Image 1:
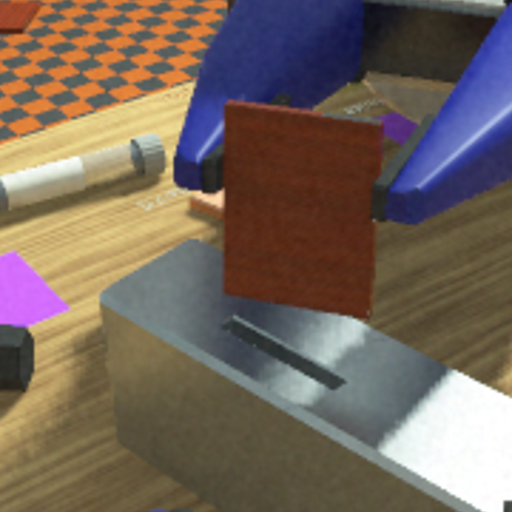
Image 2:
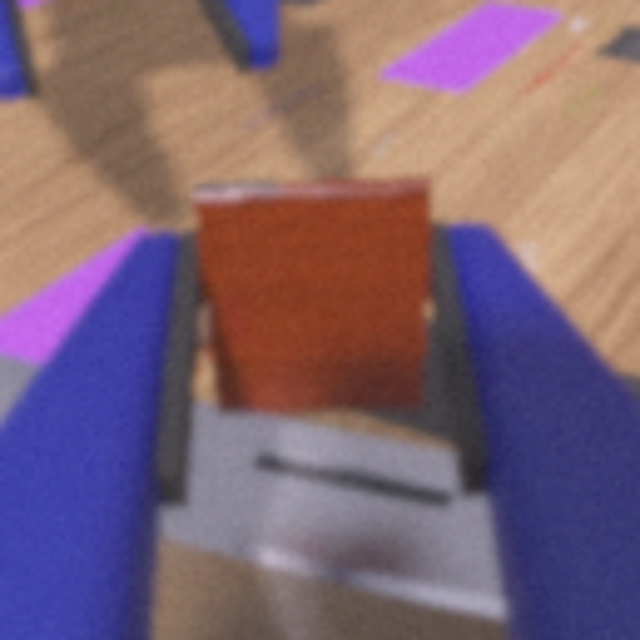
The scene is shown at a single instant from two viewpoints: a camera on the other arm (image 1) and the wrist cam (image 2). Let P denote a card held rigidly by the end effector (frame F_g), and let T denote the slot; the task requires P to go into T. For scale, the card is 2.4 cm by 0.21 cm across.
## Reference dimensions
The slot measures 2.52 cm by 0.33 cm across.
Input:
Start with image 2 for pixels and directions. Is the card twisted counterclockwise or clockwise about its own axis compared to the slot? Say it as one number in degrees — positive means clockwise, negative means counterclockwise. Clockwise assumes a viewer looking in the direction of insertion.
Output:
-23
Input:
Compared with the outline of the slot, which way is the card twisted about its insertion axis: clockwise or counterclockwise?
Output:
It's twisted counterclockwise.
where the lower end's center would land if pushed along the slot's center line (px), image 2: [325, 474]
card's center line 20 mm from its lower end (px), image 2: [315, 276]
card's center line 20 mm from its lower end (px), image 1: [300, 187]
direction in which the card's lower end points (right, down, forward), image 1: [-0.06, 0.86, 0.50]
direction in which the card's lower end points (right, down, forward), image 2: [0.00, 0.87, 0.50]
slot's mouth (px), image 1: [281, 351]
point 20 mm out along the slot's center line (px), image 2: [342, 345]
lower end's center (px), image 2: [320, 407]
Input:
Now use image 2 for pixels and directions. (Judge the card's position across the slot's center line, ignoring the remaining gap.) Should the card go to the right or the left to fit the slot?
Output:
It should go to the right.
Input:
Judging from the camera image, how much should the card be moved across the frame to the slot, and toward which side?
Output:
3.0 mm toward the right
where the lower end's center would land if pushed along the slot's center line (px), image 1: [297, 357]
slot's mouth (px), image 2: [350, 477]
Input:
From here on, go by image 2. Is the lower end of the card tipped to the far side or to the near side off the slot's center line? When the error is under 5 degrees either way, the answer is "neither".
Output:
far side
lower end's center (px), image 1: [297, 304]
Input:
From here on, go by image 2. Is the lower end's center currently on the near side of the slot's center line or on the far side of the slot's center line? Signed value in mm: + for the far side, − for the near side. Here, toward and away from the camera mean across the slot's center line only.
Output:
0.8
